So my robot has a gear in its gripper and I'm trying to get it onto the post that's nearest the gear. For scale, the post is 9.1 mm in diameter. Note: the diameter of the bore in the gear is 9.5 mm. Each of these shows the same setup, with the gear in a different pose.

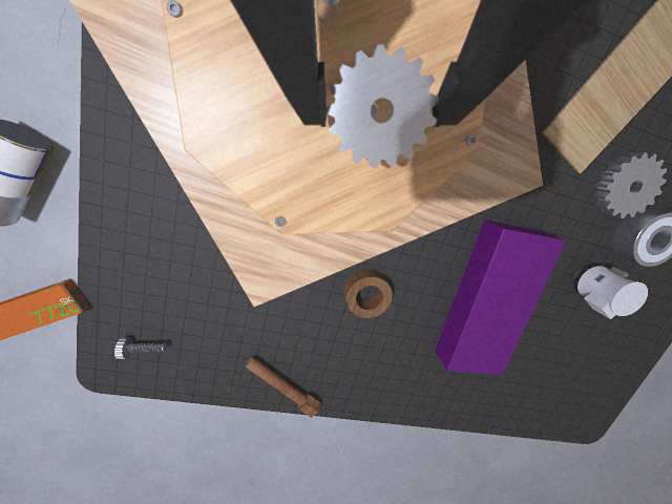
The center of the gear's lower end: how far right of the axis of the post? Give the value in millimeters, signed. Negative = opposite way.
1

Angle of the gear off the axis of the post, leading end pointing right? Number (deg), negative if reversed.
7

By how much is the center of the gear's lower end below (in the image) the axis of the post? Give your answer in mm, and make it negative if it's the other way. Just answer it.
1

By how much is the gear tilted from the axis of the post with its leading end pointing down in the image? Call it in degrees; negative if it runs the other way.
-3
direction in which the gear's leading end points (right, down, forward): [0.00, -0.39, 0.92]

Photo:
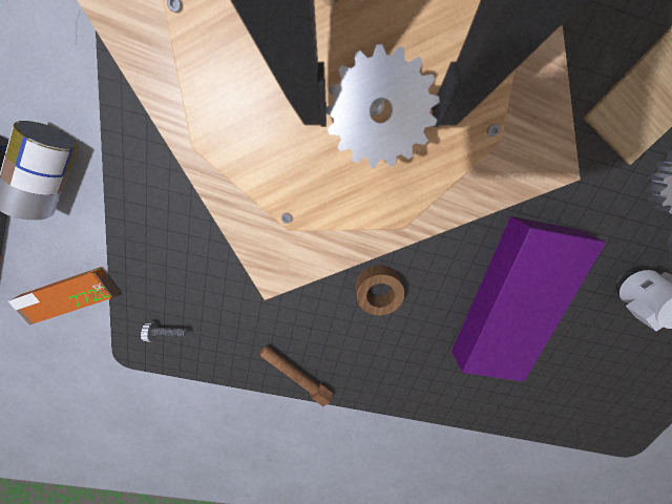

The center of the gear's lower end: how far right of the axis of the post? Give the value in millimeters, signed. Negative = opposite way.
2

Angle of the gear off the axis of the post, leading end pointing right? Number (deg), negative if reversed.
5

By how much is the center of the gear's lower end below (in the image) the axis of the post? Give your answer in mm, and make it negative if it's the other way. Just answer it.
3

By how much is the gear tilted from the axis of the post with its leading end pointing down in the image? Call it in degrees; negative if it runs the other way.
0
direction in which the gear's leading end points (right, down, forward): [0.09, -0.39, 0.92]

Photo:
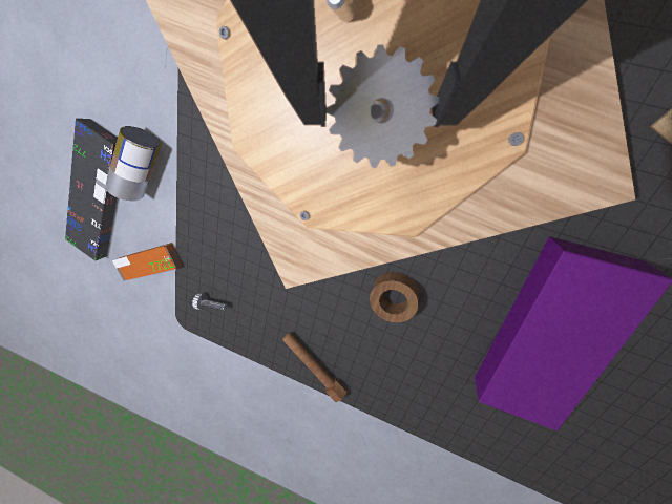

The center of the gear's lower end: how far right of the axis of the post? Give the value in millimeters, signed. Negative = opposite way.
3

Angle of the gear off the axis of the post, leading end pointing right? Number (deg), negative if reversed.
-17

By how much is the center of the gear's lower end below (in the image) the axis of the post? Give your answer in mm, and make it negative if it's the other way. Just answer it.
0

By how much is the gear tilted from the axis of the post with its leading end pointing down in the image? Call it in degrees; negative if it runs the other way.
-1
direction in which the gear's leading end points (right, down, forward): [0.00, -0.39, 0.92]

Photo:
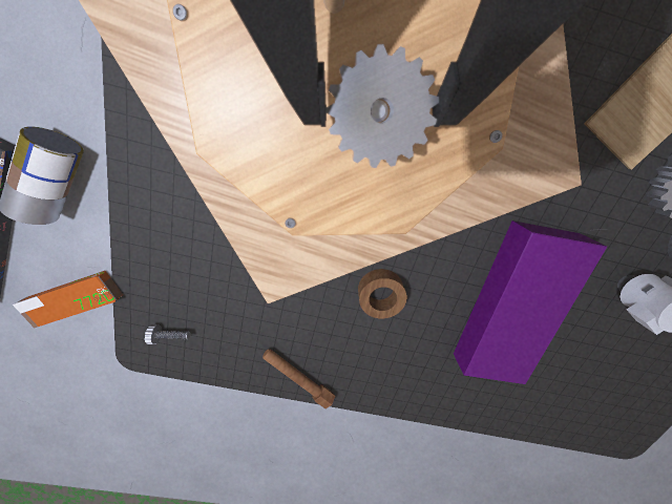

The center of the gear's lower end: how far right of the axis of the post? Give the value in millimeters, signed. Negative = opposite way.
0

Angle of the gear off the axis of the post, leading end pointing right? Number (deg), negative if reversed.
0

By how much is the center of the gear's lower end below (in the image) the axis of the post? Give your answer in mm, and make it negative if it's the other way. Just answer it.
0

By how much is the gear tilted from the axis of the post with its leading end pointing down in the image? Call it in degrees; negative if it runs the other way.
0
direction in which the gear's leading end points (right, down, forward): [0.00, -0.39, 0.92]

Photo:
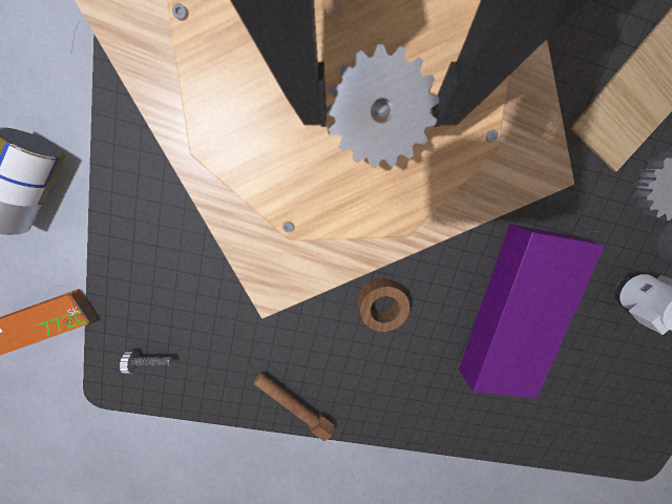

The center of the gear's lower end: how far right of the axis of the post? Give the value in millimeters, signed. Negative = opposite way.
-1

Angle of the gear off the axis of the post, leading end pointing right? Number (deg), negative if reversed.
4

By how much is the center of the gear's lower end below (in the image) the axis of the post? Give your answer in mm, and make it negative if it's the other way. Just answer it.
3

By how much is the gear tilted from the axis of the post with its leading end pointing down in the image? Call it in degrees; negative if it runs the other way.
-7
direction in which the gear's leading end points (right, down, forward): [0.00, -0.39, 0.92]

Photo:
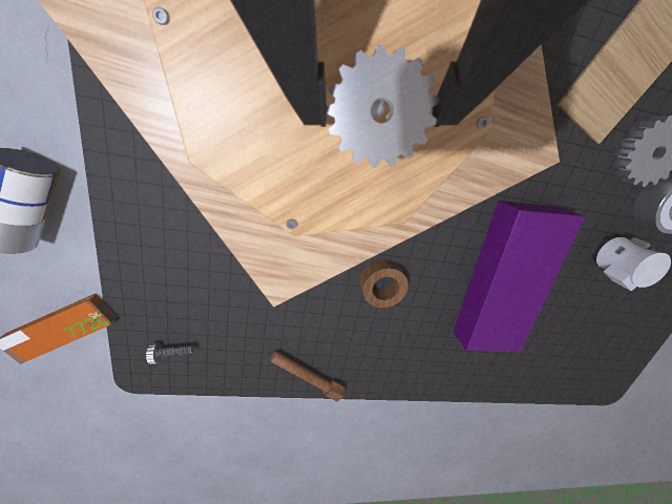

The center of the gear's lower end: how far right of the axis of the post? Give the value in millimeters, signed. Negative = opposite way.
0

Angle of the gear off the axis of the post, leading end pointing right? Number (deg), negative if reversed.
7

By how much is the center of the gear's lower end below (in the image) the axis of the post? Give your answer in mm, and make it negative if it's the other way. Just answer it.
2

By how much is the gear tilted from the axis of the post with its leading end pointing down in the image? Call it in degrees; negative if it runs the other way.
1
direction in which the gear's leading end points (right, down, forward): [0.00, -0.39, 0.92]

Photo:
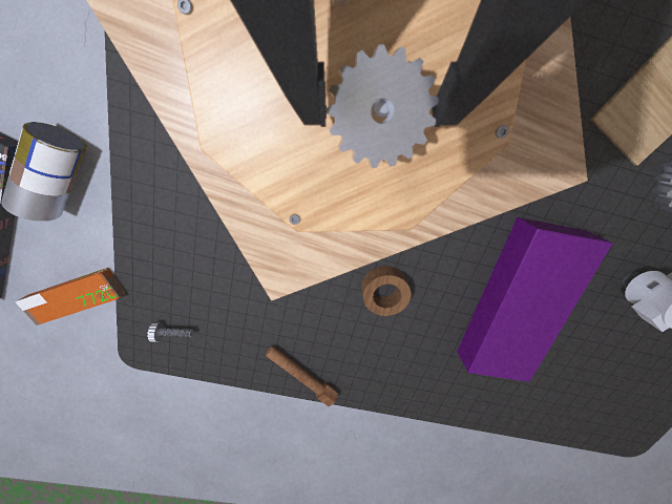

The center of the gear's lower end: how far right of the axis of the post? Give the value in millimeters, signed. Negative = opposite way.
-3

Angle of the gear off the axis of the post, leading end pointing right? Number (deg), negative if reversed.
-2

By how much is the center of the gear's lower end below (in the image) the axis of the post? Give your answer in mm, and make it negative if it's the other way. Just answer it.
2

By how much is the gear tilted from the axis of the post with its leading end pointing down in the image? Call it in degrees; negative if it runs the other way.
-2
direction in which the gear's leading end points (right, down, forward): [-0.04, -0.41, 0.91]

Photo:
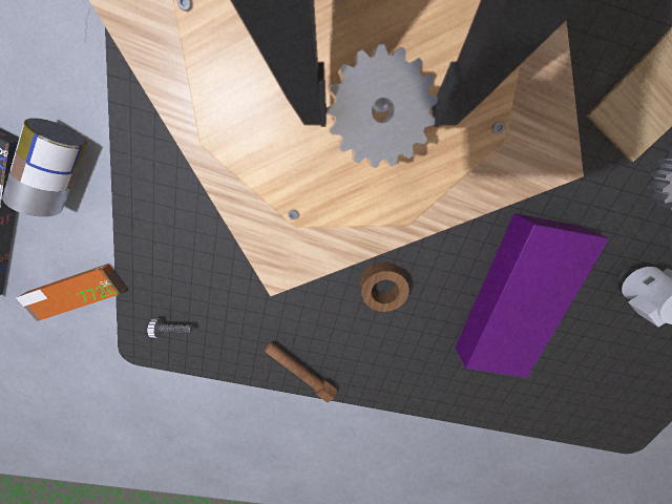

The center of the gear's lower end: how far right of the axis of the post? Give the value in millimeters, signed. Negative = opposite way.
-2

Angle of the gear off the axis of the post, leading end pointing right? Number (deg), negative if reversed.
-5

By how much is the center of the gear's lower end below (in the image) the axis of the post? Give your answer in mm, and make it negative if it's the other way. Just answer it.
4

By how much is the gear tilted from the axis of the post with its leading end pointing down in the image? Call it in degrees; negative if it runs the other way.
0
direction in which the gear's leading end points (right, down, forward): [-0.09, -0.38, 0.92]
